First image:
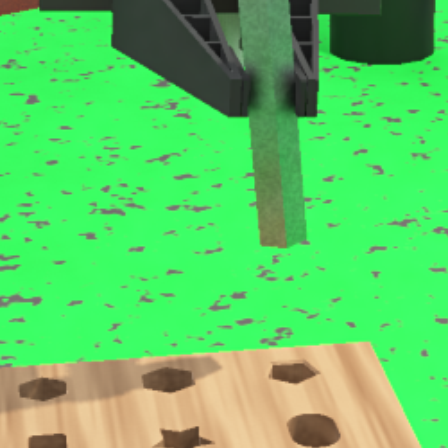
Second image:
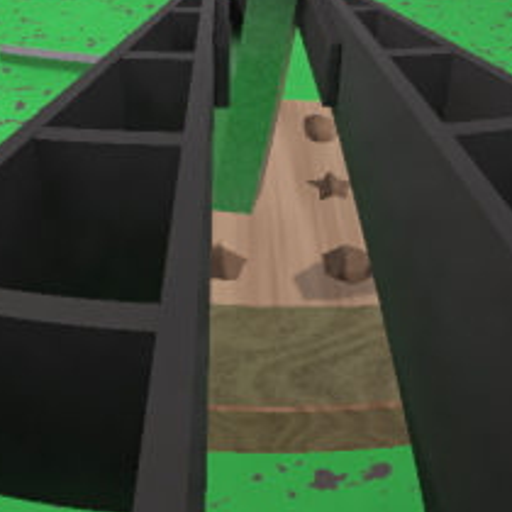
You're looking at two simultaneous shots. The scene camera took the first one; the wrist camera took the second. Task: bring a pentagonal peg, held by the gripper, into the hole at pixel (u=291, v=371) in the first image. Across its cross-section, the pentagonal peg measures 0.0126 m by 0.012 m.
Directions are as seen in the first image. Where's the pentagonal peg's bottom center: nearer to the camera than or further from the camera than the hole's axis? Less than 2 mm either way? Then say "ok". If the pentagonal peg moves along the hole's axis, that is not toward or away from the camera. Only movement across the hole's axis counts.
Further
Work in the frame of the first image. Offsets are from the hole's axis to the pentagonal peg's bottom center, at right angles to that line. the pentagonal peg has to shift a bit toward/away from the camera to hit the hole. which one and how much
toward, 11.8 mm
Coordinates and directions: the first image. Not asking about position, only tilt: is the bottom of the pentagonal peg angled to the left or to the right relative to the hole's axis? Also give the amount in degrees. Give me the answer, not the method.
4.4° right
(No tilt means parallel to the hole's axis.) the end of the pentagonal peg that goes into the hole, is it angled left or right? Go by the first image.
right
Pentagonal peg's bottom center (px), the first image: [282, 239]
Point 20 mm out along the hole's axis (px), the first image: [291, 300]
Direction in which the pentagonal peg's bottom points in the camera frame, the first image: [0.08, 0.93, 0.35]
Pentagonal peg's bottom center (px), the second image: [230, 195]
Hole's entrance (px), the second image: [220, 261]
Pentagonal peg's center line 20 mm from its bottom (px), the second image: [246, 113]
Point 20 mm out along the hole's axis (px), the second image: [226, 202]
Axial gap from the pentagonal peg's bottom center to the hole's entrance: 32.1 mm
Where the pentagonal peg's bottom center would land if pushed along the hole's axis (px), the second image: [220, 297]
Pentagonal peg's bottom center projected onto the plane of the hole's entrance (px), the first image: [282, 351]
